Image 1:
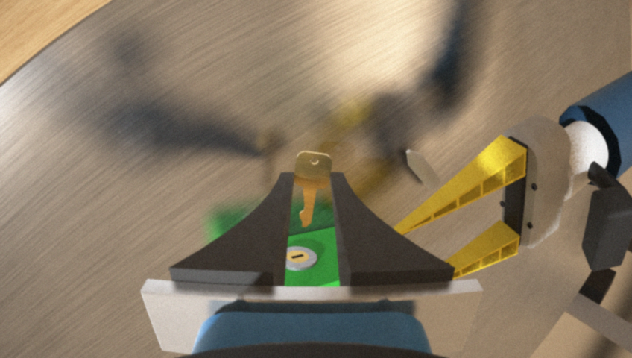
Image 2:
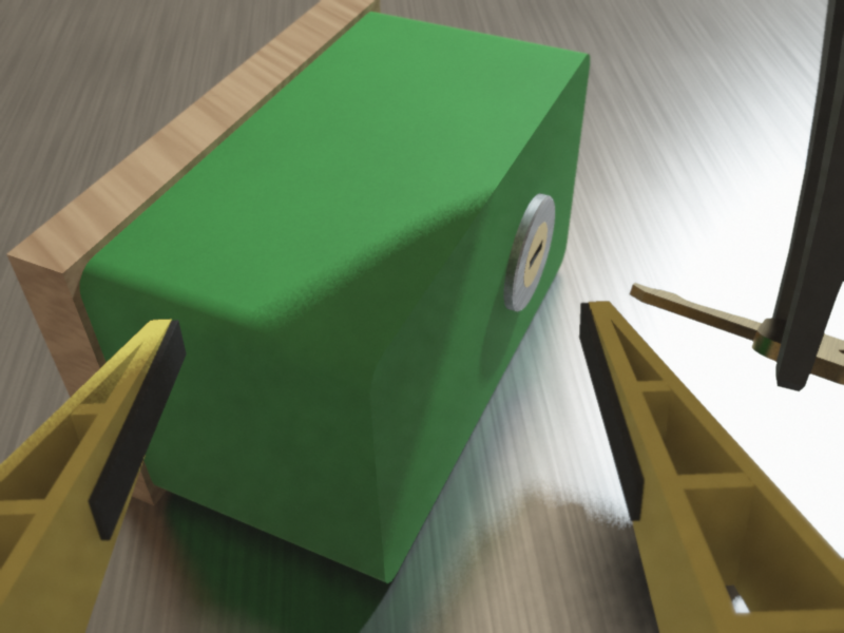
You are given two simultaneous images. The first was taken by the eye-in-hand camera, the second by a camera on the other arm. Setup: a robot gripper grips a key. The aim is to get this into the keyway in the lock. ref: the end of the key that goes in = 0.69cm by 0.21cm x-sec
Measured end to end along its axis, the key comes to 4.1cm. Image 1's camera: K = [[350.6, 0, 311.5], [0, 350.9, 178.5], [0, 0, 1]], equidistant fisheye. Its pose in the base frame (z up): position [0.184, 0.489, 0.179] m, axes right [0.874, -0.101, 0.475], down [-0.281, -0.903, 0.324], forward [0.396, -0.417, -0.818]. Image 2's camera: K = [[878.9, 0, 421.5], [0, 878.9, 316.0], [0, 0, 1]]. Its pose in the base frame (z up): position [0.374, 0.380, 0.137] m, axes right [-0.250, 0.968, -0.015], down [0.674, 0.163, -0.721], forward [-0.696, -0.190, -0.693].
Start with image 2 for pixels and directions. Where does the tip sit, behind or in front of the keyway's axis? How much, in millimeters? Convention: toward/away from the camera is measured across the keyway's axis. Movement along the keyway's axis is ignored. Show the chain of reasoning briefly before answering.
Image 2: tip at (631,288), keyway at (535,254)
Image 1: tip at (303,226), keyway at (297,256)
Let g be the gap along the axis, d the offset away from image 2's camera, and s the offset downward in image 2
s ≈ 1.2 mm
In image 2 it looks 18.5 mm out along the axis: 0.98 g + 0.21 d = 18.5
In image 1 it looks 2.7 mm across the axis (right is positive): -0.97 d + 0.23 s = 2.7
Solving: g = 19.4 mm, d = -2.5 mm
Answer: In front, 2.5 mm
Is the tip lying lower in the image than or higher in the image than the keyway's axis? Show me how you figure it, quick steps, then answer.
Tip at (631,288), keyway at (535,254)
Gap along the axis ≈ 19.5 mm
Pushed straight in, it lands at (531,260)
Its miss has a component of 6.6 px toward the bottom of the picture
Scale that way ≈ 5.26 px/mm
Offset = 6.6 / 5.26 = 1.3 mm
Answer: Lower
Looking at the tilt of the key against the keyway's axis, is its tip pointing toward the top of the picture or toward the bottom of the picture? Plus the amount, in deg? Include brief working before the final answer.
Tip at (631,288)
30 mm back along its center line: (799,346)
If it were straight, that would be at (802,335)
The difference has a component of 11.0 px toward the bottom of the picture
At about 5.87 px/mm, that's 11.0 / 5.87 = 1.9 mm
Its back end leans asin(1.9 / 30) = 4° that way, so its tip points toward the top of the picture
Answer: Up, 4°
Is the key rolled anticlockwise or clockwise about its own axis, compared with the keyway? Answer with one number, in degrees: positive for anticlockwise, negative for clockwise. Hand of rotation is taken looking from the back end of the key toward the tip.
-28
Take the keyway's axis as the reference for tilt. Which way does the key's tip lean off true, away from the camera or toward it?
Away
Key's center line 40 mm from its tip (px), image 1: (315,155)
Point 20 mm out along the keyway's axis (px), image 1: (299,225)
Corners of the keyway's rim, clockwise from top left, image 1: (290,256), (302,253), (304,256), (292,258)
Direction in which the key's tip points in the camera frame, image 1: [-0.15, 0.94, 0.29]
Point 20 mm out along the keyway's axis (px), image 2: (638,283)
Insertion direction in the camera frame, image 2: [-0.91, -0.28, 0.31]
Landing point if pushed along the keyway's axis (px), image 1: (302,256)
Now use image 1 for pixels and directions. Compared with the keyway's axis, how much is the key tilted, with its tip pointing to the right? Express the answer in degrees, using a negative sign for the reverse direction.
-5
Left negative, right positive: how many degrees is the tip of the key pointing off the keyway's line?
-5°
